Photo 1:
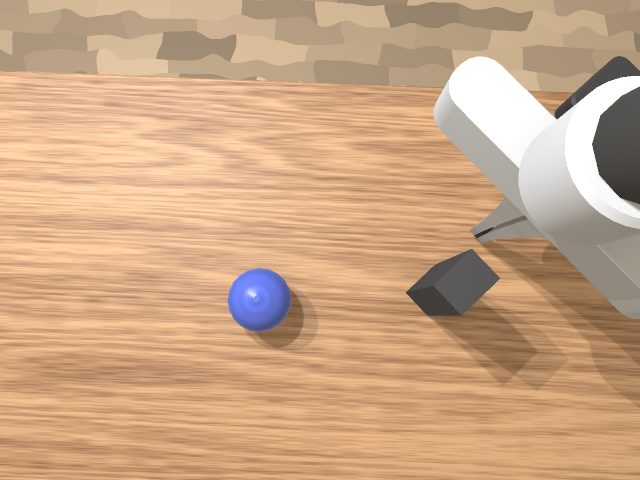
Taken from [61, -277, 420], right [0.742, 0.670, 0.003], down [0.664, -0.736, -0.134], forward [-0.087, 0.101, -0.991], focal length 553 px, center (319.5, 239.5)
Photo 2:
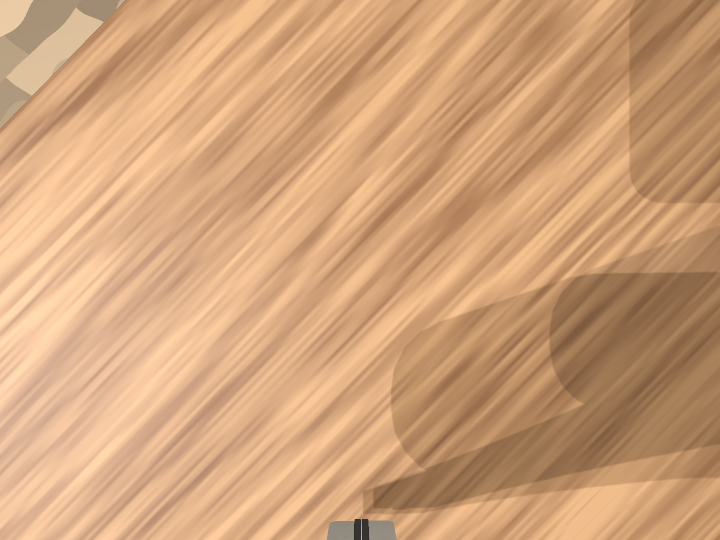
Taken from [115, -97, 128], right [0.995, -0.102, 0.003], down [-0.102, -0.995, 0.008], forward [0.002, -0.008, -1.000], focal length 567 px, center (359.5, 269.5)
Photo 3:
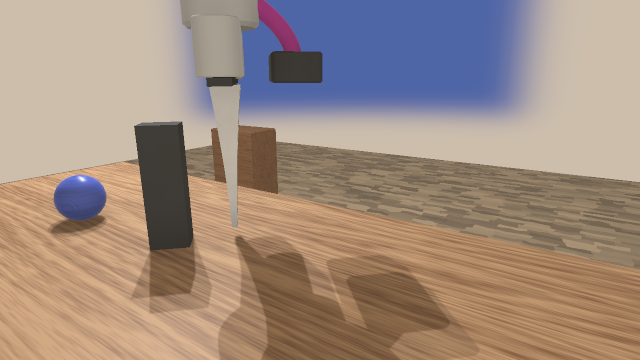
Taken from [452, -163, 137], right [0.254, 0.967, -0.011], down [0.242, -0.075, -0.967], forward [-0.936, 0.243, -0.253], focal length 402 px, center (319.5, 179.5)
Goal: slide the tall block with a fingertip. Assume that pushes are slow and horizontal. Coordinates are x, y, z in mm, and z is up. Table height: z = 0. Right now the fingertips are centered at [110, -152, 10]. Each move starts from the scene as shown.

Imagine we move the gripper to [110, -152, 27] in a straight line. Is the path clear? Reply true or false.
true

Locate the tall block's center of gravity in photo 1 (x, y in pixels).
[446, 286]

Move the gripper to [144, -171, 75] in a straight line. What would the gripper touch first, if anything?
Nothing

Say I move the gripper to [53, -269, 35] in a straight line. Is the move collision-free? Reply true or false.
false

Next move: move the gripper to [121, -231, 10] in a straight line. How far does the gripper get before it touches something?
About 30 mm

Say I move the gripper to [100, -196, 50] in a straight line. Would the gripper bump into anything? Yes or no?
Yes
